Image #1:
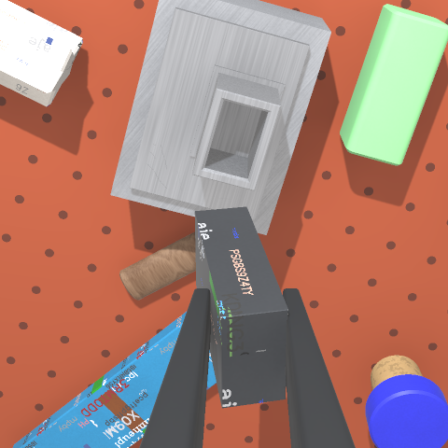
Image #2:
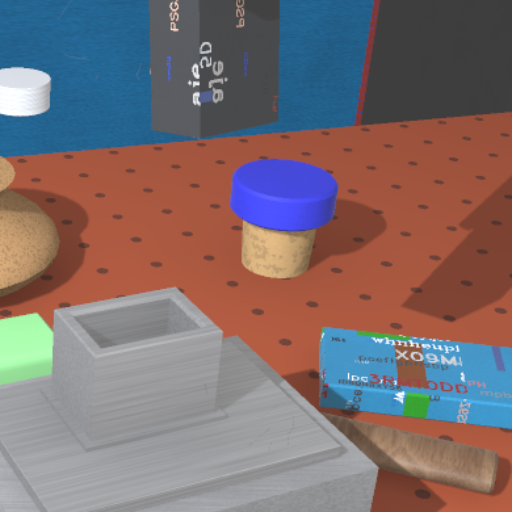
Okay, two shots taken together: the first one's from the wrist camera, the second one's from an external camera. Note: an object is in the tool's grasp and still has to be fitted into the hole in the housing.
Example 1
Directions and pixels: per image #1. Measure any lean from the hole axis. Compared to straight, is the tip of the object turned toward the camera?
Yes

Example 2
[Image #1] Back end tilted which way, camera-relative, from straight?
Away from the camera.

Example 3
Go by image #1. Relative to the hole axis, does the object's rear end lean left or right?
right

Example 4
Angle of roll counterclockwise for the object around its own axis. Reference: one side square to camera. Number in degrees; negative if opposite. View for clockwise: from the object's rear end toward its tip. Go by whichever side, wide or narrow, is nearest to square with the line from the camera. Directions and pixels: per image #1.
-14

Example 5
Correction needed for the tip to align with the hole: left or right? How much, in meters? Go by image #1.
right, 0.003 m

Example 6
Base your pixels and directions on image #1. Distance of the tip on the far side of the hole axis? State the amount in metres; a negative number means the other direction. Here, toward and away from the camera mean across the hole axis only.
0.015

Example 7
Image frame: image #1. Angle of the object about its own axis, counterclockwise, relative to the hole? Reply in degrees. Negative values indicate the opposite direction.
16

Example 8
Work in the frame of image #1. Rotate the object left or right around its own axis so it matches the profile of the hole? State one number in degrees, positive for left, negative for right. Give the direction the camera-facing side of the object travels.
-16
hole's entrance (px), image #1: [235, 141]
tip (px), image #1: [221, 246]
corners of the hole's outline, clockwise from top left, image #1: [223, 100], [268, 112], [247, 180], [204, 168]
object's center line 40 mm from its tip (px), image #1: [249, 344]
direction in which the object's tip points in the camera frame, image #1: [-0.19, -0.31, 0.93]
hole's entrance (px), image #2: [137, 319]
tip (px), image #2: [215, 126]
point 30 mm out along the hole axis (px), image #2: [146, 194]
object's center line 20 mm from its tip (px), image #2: [215, 28]
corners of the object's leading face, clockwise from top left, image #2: [151, 130], [229, 114], [278, 121], [200, 138]
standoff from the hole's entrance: 0.043 m
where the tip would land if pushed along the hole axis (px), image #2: [198, 305]
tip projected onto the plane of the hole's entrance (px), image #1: [225, 184]

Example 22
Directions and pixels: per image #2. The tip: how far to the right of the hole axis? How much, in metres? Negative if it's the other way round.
0.013

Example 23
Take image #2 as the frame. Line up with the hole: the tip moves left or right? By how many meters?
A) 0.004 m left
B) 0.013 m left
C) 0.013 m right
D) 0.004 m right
B

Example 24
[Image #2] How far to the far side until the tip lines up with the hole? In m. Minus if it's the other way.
-0.008
